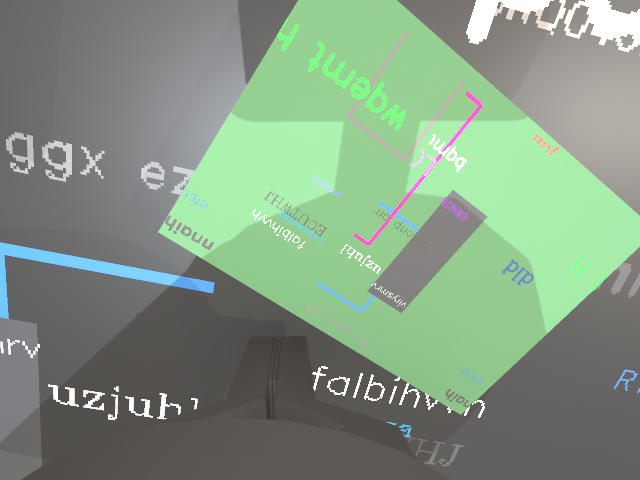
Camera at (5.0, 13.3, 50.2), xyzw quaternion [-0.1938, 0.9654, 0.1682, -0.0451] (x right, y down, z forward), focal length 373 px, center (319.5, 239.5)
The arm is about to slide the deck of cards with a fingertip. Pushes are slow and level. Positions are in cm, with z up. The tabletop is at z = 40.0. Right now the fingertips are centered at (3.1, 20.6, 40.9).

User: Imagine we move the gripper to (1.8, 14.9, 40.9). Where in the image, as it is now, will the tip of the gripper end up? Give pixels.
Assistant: (403, 213)

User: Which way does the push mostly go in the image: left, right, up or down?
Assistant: up

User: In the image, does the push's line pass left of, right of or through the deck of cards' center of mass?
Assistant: Through it

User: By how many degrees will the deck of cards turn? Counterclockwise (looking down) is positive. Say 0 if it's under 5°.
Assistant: 0

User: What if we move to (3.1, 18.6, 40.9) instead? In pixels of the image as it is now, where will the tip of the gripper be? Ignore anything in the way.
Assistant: (305, 312)

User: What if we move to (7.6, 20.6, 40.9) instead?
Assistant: (128, 317)
